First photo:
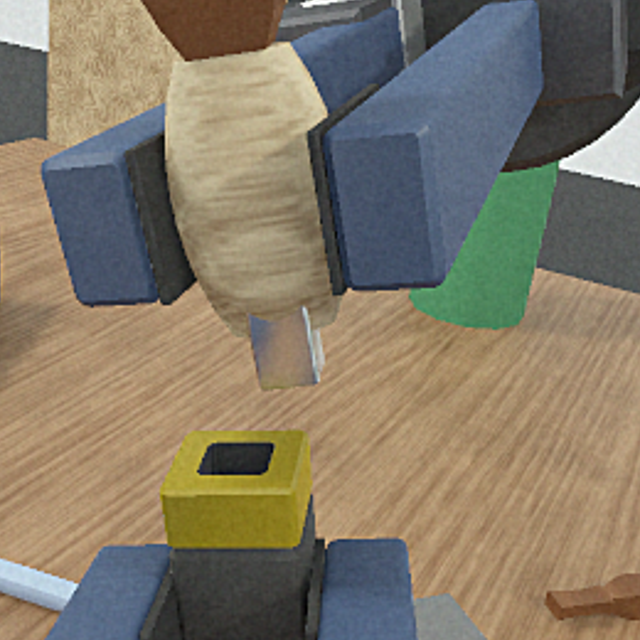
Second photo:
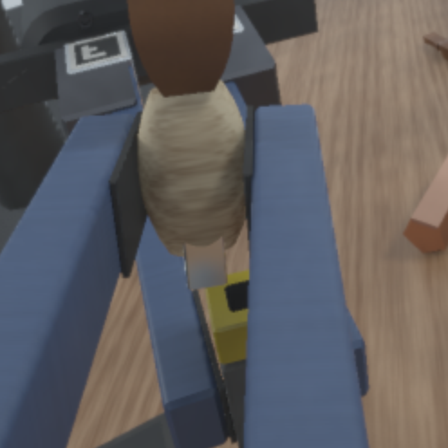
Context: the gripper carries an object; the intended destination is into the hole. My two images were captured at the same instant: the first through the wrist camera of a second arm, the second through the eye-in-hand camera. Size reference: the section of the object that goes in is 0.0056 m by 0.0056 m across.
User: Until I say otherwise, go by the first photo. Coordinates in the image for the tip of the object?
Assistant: [293, 375]
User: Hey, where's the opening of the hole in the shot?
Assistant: [236, 458]
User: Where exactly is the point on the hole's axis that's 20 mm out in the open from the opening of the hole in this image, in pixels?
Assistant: [213, 249]
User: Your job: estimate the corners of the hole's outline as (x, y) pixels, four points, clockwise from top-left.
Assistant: [210, 442], [275, 442], [265, 474], [196, 475]
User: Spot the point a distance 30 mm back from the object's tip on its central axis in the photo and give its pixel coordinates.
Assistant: [227, 30]
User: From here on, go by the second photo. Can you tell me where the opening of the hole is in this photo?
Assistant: [248, 293]
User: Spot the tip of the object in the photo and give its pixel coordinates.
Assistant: [205, 276]
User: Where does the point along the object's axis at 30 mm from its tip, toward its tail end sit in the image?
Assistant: [185, 75]
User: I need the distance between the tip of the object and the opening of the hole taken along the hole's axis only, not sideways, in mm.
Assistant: 6.9 mm
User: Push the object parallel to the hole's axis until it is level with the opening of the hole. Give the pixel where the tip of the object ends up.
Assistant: [214, 316]
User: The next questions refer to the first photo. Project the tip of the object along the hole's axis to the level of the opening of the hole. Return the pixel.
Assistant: [298, 442]
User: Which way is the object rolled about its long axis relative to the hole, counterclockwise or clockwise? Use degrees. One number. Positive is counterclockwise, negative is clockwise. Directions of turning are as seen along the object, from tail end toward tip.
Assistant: 1
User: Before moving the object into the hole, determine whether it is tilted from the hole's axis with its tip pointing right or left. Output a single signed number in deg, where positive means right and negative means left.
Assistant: 6
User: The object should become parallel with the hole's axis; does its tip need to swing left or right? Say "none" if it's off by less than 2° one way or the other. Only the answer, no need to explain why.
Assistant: Left
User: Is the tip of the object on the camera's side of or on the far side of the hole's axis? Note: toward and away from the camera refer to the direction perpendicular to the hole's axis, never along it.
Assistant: Far side
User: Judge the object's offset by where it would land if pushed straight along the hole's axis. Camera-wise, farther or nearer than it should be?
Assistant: Farther
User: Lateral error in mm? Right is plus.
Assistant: 5.9 mm
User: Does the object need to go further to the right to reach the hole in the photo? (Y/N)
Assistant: N
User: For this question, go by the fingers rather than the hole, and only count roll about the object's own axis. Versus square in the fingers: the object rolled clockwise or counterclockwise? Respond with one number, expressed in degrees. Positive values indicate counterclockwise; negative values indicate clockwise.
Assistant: 11
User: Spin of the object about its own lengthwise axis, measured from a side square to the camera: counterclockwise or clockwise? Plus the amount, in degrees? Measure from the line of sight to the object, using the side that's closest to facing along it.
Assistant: Clockwise, 10°
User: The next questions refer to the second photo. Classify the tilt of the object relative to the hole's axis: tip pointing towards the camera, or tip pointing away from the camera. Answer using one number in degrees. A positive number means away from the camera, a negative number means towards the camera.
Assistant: 0
